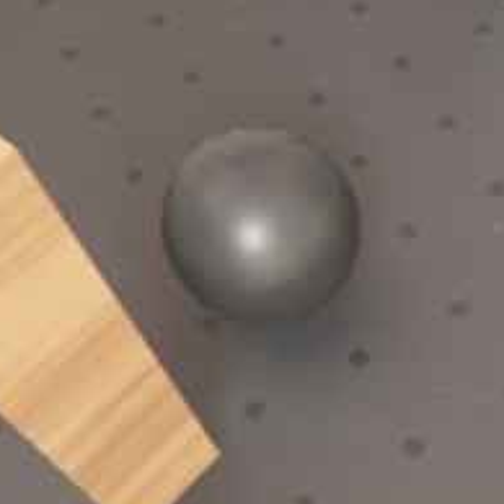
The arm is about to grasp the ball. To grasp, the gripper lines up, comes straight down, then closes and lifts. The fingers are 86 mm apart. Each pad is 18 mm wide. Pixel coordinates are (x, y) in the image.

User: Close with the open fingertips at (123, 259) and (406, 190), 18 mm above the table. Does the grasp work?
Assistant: Yes
